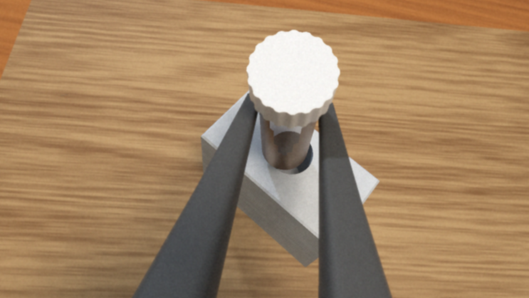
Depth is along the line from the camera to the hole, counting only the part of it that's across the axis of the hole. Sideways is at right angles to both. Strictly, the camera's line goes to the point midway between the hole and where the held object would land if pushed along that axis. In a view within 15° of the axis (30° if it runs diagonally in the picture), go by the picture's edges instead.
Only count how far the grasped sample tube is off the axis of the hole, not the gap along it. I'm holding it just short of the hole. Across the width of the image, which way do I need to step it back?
To the right.
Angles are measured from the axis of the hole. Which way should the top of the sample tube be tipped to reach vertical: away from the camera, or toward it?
away
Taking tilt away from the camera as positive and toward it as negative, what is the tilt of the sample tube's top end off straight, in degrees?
-9°
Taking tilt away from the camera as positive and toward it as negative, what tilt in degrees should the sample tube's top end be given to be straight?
+9°
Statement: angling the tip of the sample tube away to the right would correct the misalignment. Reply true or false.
false
